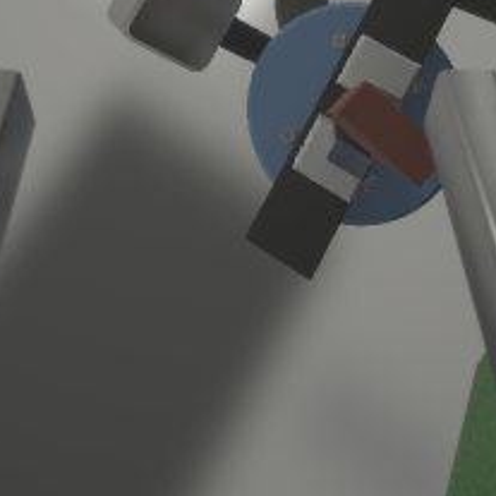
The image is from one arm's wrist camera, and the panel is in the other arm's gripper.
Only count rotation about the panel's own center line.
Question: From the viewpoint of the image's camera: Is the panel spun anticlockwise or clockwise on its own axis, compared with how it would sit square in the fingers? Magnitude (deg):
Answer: 13° clockwise
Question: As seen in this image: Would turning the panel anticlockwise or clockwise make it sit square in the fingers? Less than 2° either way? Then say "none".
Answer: Anticlockwise
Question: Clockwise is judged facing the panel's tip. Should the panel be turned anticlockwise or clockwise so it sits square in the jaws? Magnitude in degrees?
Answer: 13° anticlockwise
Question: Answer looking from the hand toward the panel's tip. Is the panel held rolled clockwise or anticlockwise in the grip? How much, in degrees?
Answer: 13° anticlockwise
